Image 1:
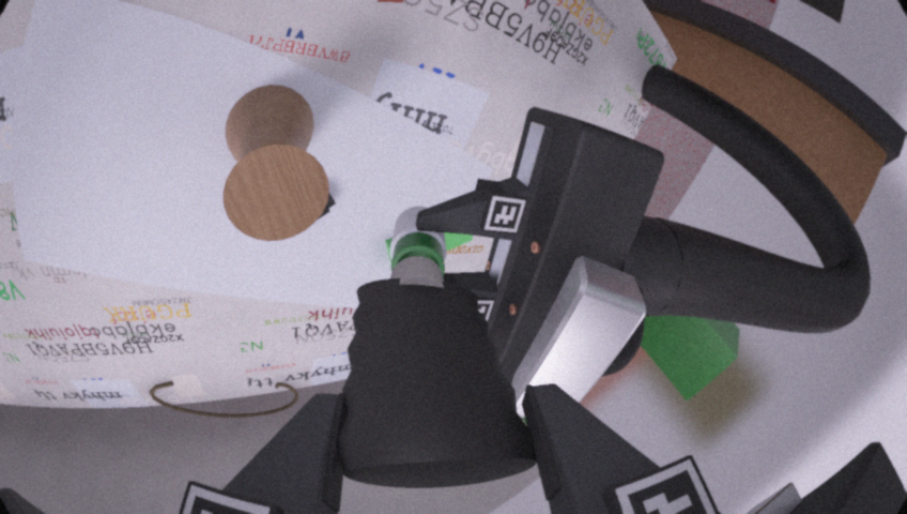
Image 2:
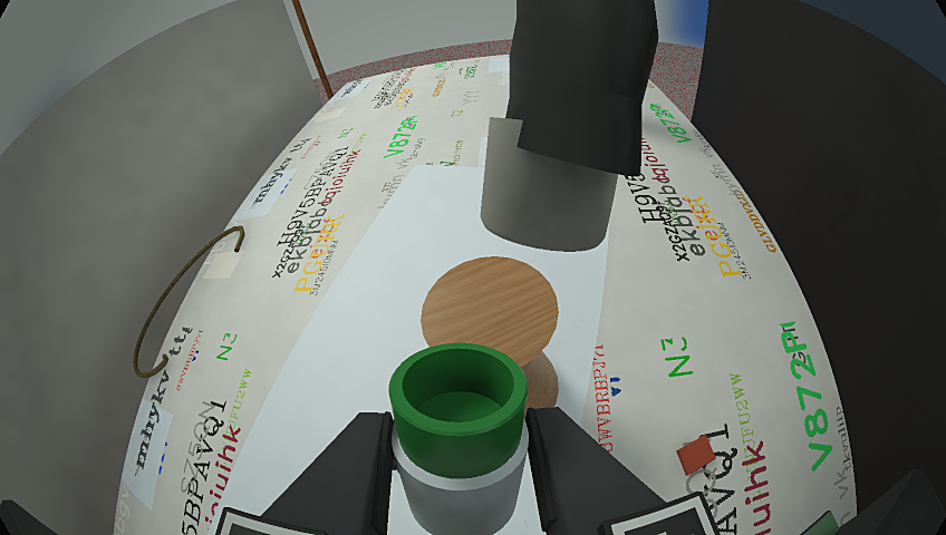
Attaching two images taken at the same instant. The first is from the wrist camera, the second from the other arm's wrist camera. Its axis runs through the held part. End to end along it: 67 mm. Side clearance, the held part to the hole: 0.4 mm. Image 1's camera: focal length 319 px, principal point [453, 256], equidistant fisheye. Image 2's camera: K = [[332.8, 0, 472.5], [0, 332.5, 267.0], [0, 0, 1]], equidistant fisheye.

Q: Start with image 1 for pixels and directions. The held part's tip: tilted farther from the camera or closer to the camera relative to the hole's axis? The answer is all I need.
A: farther

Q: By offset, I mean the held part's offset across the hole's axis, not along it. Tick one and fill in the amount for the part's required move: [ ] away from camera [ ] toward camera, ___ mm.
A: Away from camera, 12.1 mm

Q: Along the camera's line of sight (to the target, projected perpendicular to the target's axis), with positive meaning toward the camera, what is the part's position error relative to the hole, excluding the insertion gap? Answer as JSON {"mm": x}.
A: {"mm": 12.1}

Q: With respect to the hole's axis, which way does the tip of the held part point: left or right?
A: left

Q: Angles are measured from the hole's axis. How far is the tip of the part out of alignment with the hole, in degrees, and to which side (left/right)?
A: 4 degrees, left
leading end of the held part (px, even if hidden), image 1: [416, 278]
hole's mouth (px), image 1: [417, 269]
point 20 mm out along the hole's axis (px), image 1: [417, 298]
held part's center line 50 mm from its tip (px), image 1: [433, 400]
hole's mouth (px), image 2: [458, 380]
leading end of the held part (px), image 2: [542, 227]
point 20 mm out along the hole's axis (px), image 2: [455, 265]
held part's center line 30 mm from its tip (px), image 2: [568, 9]
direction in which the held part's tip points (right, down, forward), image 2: [-0.08, 0.90, 0.43]
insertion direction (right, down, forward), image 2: [0.00, 0.93, 0.38]
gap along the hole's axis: 24.6 mm
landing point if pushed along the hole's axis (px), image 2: [528, 370]
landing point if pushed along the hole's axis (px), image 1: [417, 243]
